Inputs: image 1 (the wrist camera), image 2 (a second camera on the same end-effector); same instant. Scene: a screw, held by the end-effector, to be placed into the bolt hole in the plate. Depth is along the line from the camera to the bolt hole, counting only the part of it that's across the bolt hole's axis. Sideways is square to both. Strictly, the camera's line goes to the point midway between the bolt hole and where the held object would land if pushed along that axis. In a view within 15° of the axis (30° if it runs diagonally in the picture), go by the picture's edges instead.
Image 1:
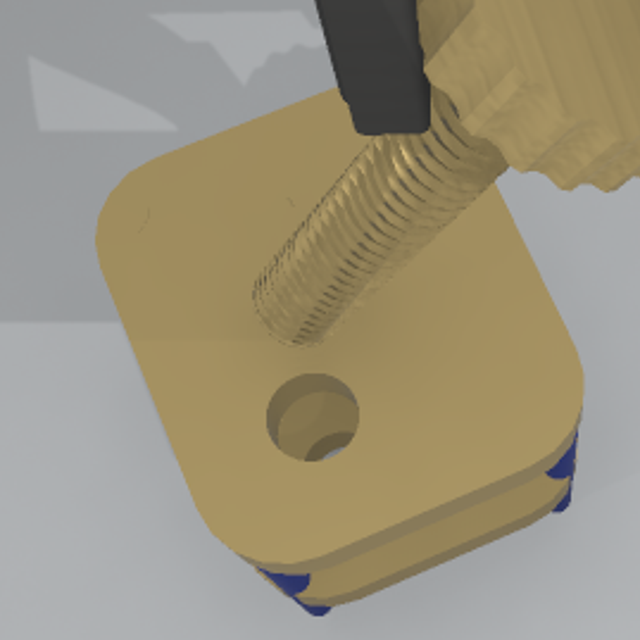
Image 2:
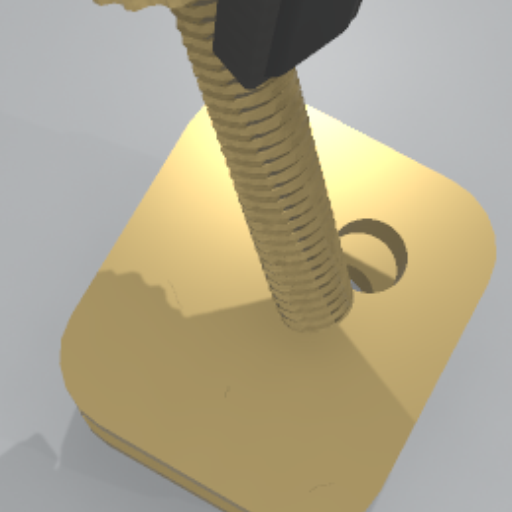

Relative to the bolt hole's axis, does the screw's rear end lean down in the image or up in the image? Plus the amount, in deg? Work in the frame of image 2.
26° up

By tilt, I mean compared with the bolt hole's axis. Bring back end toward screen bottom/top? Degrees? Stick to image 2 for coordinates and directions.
Toward screen bottom, 26°

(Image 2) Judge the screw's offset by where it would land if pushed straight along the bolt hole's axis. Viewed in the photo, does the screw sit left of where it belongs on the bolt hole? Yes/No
Yes

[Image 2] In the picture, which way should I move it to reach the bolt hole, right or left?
right

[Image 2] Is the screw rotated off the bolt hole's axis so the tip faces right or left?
right

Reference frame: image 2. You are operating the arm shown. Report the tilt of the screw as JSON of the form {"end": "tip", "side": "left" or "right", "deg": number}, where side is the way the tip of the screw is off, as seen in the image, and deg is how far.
{"end": "tip", "side": "right", "deg": 19}

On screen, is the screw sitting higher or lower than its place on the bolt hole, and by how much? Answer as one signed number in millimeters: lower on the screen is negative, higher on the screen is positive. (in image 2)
-9.6 mm

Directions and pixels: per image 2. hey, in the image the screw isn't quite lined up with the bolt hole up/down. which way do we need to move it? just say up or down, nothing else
up
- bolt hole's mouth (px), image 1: (312, 416)
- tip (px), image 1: (293, 307)
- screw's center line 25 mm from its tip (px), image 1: (371, 224)
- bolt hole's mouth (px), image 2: (368, 255)
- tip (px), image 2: (316, 305)
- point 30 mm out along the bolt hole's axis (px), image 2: (420, 183)
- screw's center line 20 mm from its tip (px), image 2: (288, 212)
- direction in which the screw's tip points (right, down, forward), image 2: [0.32, 0.60, 0.73]
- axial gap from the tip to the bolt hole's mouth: 5.0 mm
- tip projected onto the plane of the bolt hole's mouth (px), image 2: (310, 313)
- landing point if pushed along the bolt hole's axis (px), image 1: (301, 323)

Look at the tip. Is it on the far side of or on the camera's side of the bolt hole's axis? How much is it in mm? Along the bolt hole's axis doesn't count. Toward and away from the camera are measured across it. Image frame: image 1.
12.9 mm to the far side

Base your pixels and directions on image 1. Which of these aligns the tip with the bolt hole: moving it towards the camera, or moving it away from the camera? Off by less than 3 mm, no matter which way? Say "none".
towards
